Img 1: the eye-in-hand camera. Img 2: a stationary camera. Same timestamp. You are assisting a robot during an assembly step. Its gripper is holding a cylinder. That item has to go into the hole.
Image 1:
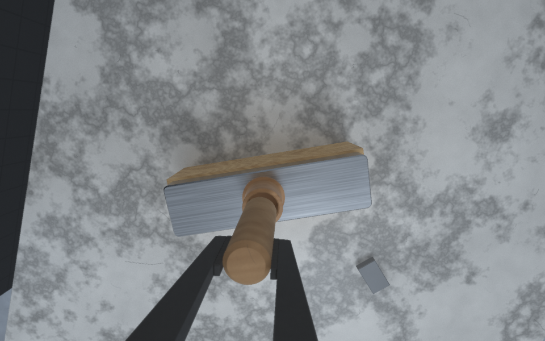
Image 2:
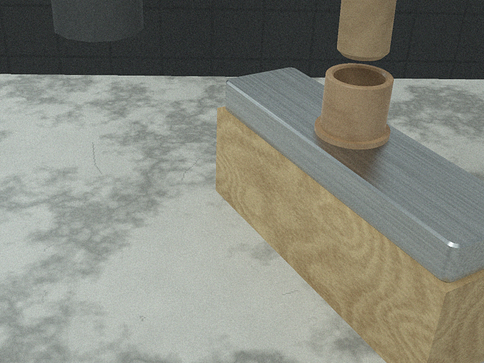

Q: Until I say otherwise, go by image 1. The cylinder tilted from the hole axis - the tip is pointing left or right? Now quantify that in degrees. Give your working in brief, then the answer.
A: Tip at (260, 211)
50 mm back along its center line: (249, 252)
If it were straight, that would be at (255, 253)
The difference has a component of 6.1 px left
At about 2.45 px/mm, that's 6.1 / 2.45 = 2.5 mm
Its tail end leans asin(2.5 / 50) = 3° that way, so its tip points right
So: 3° right

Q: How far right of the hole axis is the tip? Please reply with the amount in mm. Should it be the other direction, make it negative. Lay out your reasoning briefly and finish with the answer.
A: Tip at (260, 211), hole at (262, 208)
Gap along the axis ≈ 7.4 mm
Pushed straight in, it lands at (261, 207)
Its miss has a component of 1.6 px left
Scale that way ≈ 1.66 px/mm
Offset = 1.6 / 1.66 = 1.0 mm
So: -1.0
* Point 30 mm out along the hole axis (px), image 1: (260, 227)
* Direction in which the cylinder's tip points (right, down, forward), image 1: [0.05, -0.20, 0.98]
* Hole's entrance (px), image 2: (359, 75)
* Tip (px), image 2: (362, 54)
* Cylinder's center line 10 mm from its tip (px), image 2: (365, 27)
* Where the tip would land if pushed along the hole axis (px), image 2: (359, 74)
